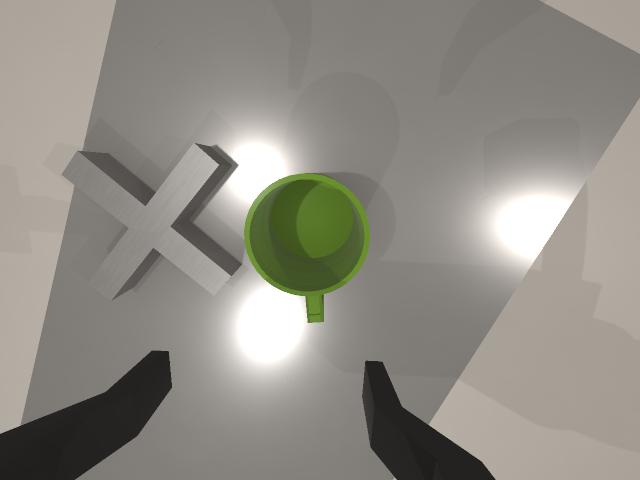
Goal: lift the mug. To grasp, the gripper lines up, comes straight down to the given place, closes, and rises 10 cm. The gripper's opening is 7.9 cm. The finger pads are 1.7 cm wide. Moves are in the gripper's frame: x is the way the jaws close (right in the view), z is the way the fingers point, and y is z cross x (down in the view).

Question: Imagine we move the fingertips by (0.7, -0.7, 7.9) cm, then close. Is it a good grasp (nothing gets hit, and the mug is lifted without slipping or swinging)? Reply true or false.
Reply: false

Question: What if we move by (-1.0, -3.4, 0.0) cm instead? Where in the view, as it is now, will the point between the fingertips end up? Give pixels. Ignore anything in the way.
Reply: (241, 295)

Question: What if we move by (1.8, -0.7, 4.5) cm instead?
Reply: (314, 309)

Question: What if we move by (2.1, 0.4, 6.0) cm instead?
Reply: (321, 314)

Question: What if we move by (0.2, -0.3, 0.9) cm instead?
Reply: (276, 354)

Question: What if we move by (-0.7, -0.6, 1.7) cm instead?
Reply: (259, 338)

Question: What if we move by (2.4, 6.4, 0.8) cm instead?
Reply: (318, 478)

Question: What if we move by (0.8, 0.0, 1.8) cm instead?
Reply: (291, 348)
